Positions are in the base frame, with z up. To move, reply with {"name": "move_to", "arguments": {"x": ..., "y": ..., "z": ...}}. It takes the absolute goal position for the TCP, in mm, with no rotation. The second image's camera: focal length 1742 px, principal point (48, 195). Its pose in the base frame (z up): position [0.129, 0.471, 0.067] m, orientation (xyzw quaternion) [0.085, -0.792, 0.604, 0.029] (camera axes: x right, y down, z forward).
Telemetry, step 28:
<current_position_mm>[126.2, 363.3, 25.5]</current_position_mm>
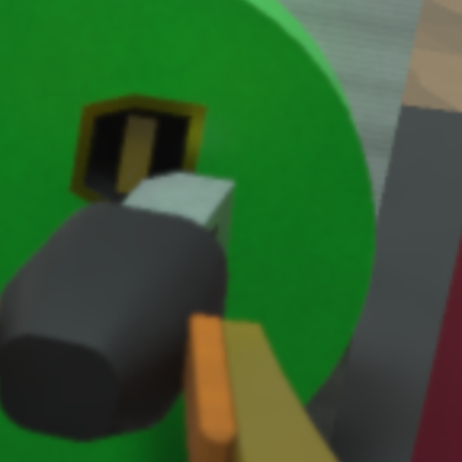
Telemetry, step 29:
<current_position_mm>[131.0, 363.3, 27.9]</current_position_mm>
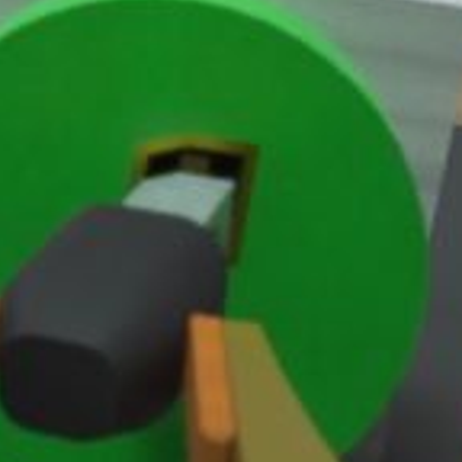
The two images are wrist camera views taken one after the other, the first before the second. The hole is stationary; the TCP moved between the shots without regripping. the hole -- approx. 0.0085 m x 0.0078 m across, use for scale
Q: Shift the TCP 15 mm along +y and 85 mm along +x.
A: {"name": "move_to", "arguments": {"x": 216.0, "y": 378.3, "z": 27.9}}

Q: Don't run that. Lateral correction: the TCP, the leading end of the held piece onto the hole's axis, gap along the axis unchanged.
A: {"name": "move_to", "arguments": {"x": 130.9, "y": 363.3, "z": 28.7}}

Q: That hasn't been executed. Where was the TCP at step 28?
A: [126.2, 363.3, 25.5]
